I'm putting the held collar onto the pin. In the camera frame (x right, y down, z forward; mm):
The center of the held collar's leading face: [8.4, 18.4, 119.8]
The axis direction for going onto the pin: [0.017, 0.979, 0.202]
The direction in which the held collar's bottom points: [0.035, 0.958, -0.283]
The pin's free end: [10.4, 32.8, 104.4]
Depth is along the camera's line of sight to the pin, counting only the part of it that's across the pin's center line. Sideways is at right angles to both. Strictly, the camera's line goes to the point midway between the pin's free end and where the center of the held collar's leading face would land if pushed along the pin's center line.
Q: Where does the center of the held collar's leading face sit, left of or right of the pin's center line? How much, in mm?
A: 3 mm left
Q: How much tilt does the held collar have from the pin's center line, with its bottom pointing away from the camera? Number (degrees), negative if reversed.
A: -28
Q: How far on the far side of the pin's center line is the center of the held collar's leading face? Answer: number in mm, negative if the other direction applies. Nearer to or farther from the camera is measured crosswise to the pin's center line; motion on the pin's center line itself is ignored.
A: 18
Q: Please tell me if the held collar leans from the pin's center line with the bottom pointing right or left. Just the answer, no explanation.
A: Right
